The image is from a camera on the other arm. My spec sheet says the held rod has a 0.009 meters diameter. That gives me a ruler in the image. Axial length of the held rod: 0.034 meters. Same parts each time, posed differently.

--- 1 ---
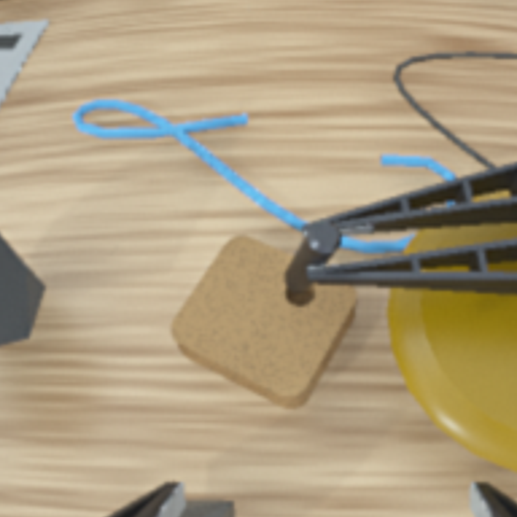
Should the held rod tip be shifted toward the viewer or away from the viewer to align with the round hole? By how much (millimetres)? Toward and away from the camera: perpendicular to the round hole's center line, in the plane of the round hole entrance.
1.3 mm away
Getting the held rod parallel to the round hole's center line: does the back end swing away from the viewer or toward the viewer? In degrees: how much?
11.4 degrees away
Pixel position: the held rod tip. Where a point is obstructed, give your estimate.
(297, 279)
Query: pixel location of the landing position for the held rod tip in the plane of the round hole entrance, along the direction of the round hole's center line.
(299, 296)

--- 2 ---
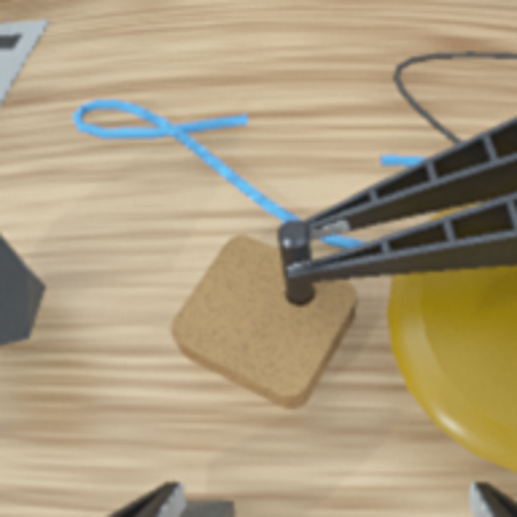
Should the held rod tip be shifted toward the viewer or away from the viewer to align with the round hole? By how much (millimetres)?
0.0 mm
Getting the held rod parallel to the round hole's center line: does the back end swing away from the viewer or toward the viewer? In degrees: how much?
0.0 degrees
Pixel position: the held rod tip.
(300, 291)
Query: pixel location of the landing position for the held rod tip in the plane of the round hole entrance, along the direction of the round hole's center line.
(300, 292)

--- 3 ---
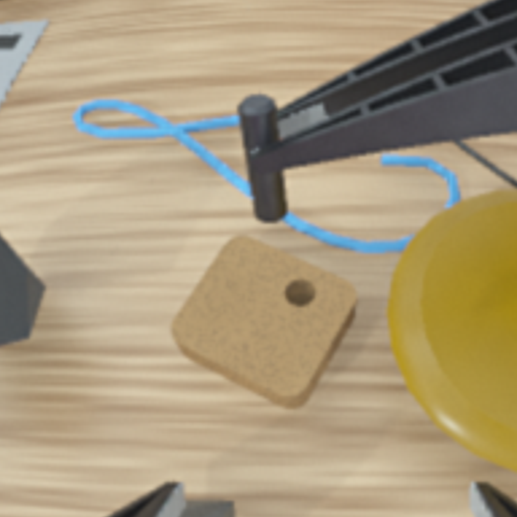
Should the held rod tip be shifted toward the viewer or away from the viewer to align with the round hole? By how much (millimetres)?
1.4 mm toward
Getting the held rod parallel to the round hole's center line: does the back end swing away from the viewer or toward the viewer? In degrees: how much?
16.4 degrees toward
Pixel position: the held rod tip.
(271, 215)
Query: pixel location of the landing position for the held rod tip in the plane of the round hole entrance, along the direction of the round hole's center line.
(283, 291)

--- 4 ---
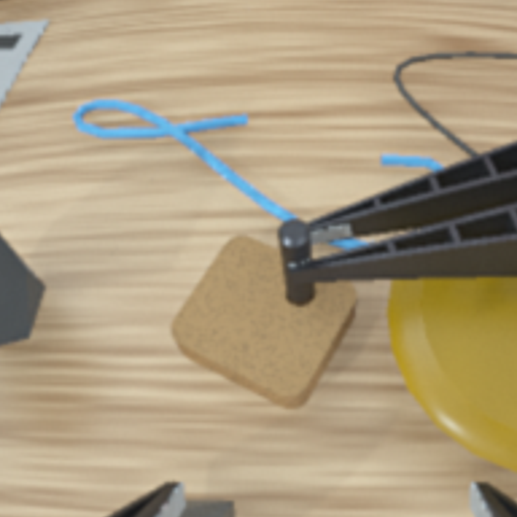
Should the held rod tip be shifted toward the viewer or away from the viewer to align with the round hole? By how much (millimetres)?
0.2 mm away
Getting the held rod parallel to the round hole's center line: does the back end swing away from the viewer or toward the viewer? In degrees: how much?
0.1 degrees toward
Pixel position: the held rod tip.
(300, 290)
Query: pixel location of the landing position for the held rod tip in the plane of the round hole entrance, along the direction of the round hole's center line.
(300, 293)

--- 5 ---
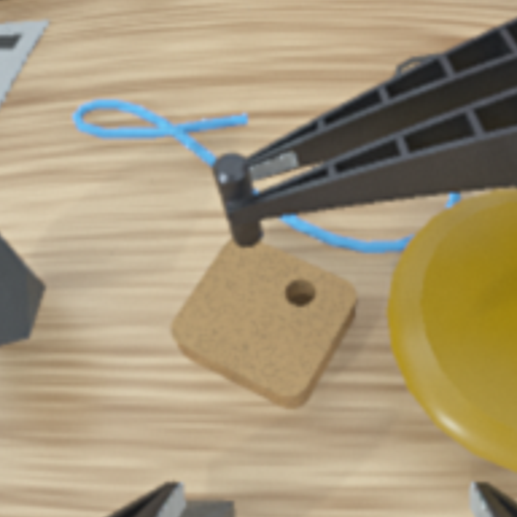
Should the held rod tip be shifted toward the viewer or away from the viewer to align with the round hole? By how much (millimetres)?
6.8 mm toward
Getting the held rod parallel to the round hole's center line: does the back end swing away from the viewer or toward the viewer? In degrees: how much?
2.1 degrees away
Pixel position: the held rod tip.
(248, 236)
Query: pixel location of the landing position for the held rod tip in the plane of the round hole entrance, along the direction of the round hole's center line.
(258, 280)

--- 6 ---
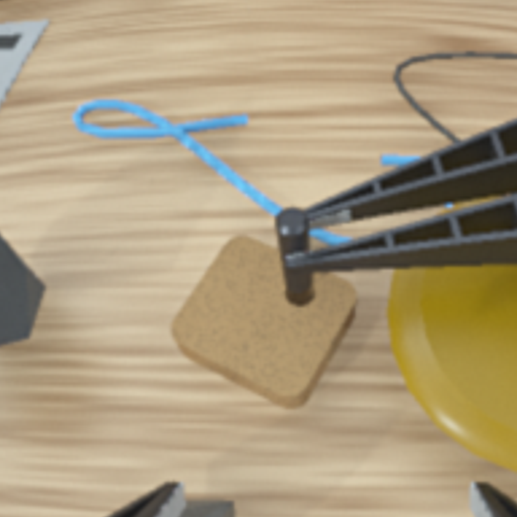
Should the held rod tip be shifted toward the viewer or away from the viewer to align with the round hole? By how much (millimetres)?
0.0 mm
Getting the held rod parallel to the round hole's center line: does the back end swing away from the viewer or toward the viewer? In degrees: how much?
0.1 degrees toward
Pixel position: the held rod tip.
(299, 281)
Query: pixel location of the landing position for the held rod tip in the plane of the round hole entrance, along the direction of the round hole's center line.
(300, 292)

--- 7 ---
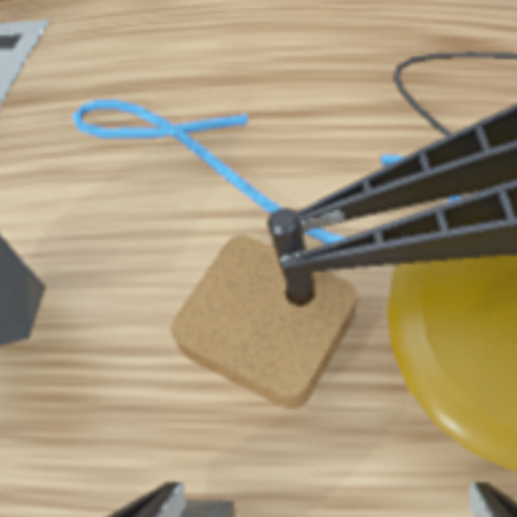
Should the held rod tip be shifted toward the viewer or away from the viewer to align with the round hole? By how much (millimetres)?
1.4 mm toward
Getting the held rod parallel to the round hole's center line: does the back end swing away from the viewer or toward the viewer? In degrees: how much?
4.7 degrees toward
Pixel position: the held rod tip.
(301, 285)
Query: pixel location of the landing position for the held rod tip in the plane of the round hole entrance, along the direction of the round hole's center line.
(301, 288)

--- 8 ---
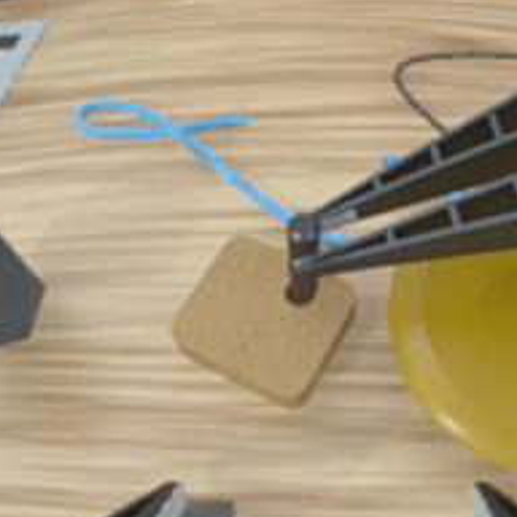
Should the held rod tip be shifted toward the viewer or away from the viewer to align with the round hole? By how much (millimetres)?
1.0 mm away
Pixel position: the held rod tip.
(304, 287)
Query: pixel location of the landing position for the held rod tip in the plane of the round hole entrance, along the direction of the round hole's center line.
(305, 295)
